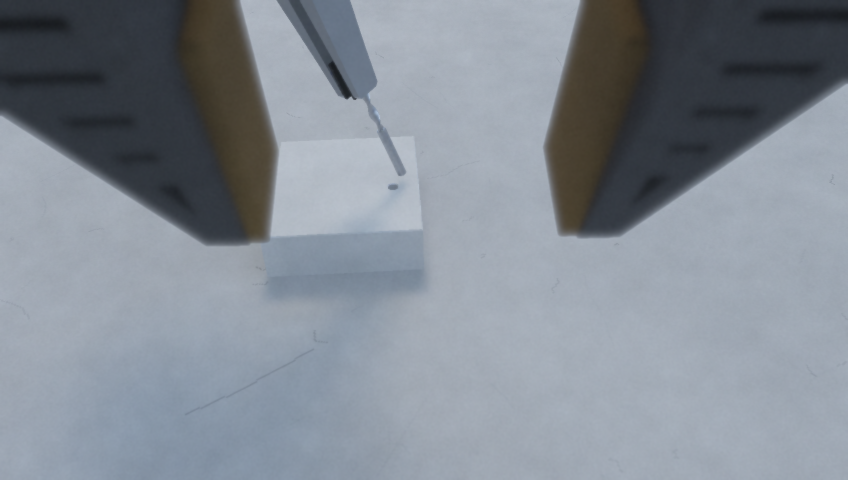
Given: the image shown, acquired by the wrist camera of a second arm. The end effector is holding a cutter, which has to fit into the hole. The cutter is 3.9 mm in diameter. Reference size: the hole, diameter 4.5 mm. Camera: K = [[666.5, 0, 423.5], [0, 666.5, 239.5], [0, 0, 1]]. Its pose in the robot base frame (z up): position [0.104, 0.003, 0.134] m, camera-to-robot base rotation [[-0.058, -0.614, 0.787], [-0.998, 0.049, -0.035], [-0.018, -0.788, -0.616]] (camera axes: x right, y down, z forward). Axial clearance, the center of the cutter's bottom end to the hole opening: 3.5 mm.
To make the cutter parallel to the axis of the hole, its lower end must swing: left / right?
Left

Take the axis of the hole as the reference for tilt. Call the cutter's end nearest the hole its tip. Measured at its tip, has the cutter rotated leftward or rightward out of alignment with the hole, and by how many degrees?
Rightward, 20°

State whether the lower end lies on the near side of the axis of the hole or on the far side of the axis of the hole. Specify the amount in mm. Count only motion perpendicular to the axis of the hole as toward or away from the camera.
Far side, 4.0 mm

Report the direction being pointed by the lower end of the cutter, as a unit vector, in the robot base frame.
[-0.01, -0.34, -0.94]

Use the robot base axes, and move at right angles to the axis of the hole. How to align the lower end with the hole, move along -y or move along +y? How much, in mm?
+y, 4.2 mm

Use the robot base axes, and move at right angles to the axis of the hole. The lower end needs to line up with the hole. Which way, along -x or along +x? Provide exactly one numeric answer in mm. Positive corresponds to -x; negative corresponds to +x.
+4.1

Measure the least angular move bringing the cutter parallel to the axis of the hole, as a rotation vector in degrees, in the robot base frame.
[20, -1, 0]

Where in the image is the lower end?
[402, 173]

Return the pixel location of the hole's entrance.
[393, 186]

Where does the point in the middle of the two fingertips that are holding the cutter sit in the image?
[359, 92]

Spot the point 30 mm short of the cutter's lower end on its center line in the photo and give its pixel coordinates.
[373, 114]

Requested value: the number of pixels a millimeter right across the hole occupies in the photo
2.4

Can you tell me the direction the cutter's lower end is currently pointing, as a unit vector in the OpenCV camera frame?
[0.36, 0.73, 0.58]

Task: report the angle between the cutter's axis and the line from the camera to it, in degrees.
61 degrees

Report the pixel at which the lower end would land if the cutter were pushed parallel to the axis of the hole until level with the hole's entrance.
[402, 180]

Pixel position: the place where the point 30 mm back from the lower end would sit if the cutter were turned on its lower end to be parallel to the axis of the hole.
[399, 109]

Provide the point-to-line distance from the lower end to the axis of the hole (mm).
5.9 mm

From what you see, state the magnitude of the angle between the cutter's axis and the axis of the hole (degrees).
20 degrees
